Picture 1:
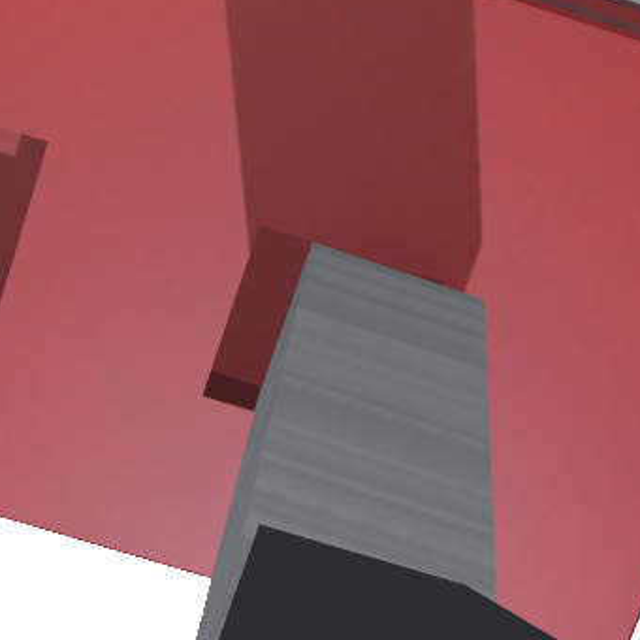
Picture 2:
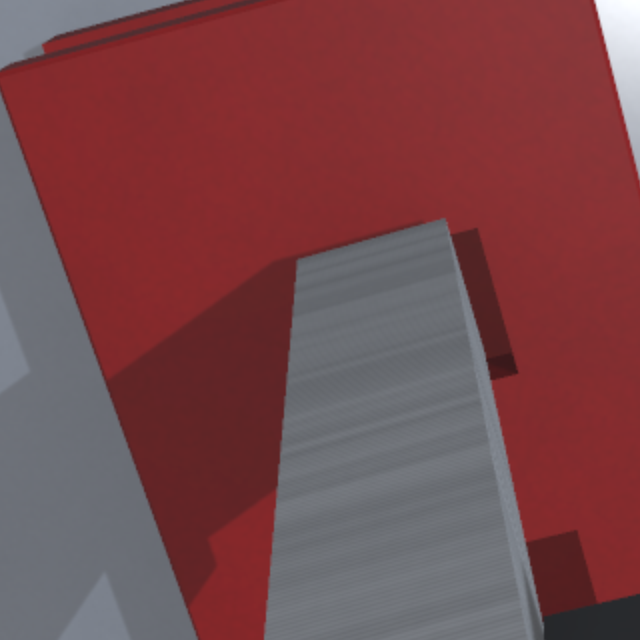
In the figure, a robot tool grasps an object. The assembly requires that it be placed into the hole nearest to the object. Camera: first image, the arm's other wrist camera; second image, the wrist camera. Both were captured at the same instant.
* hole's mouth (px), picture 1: (321, 339)
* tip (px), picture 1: (370, 346)
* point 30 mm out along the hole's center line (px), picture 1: (326, 570)
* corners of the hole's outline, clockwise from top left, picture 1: (259, 224), (443, 281), (381, 450), (202, 396)
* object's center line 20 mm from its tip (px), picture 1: (351, 501)
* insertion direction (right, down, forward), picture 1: [0.00, -0.23, 0.97]
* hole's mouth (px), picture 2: (420, 321)
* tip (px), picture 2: (392, 304)
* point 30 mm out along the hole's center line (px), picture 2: (405, 515)
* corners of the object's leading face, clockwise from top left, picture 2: (297, 258), (444, 216), (483, 348), (341, 389)
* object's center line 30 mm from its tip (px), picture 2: (409, 522)
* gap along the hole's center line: 2.4 mm
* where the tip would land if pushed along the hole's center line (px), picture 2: (393, 293)
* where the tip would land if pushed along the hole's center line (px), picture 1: (368, 333)
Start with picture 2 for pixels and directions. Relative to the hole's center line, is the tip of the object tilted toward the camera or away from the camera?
toward
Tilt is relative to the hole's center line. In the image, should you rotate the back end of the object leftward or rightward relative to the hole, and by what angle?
Leftward, 5.1°
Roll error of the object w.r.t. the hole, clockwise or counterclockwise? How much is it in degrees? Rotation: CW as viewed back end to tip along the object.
0.0°
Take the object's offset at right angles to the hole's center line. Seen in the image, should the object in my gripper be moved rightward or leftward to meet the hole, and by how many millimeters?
Rightward, 2.4 mm
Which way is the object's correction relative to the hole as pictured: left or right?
Right
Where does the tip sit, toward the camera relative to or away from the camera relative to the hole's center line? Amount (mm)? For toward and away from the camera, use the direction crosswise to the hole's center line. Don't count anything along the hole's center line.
toward, 2.2 mm
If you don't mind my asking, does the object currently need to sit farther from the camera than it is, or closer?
farther
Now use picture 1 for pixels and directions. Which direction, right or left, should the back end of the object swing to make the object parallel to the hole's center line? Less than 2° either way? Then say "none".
right
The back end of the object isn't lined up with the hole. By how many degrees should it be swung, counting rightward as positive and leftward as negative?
+5.4°
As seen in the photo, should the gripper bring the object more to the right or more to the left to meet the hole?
It should bring it more to the left.
